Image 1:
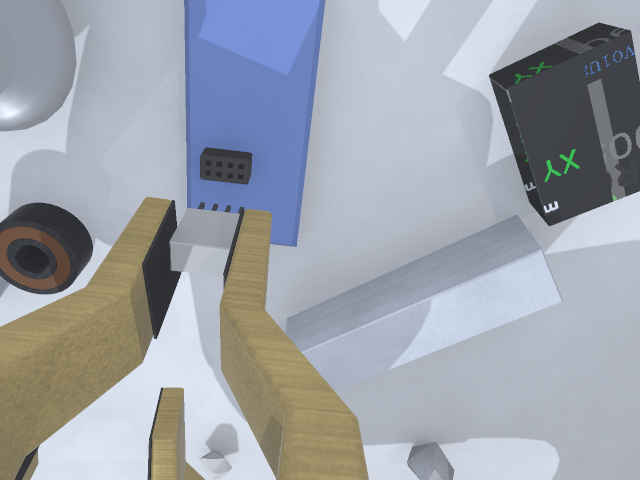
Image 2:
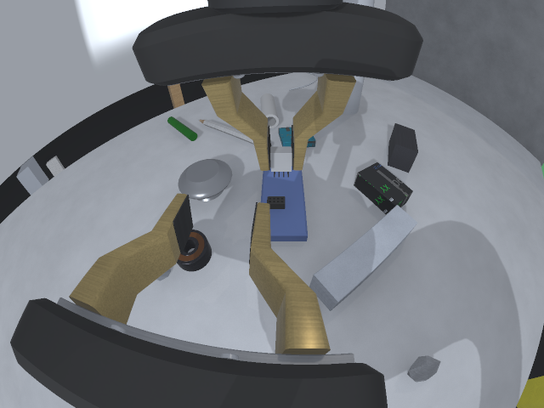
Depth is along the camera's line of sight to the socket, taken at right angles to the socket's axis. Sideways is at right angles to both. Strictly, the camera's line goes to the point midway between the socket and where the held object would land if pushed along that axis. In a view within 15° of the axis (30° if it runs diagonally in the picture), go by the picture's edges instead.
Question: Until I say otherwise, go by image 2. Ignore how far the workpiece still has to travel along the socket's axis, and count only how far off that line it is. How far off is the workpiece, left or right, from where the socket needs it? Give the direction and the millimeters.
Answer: 4.5 mm right
